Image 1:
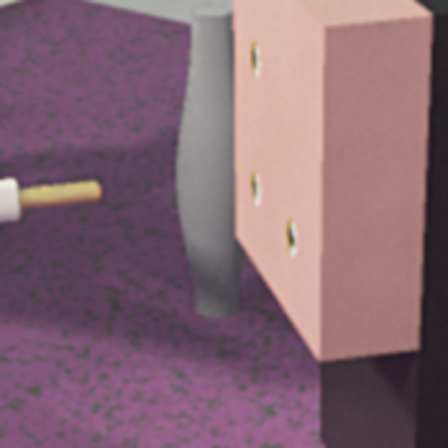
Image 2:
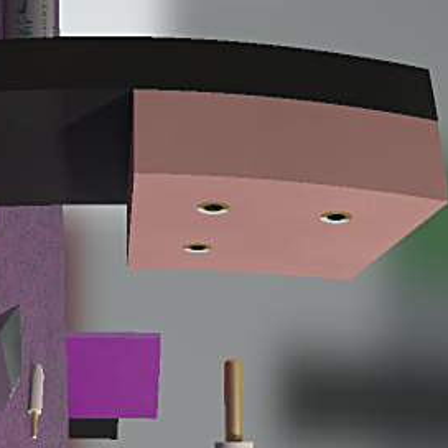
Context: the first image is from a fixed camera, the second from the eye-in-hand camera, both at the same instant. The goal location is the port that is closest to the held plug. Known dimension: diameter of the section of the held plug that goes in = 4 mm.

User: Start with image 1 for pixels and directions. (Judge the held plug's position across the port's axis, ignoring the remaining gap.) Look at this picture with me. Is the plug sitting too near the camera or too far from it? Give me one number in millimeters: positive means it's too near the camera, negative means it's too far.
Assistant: +3 mm
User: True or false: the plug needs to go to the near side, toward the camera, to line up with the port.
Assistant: False
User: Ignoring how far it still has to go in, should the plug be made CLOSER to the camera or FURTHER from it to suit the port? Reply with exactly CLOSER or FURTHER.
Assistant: FURTHER
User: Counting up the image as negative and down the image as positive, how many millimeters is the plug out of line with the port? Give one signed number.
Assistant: -3 mm
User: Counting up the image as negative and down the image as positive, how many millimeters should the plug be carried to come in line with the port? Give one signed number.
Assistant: +3 mm
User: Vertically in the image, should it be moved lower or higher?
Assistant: Lower
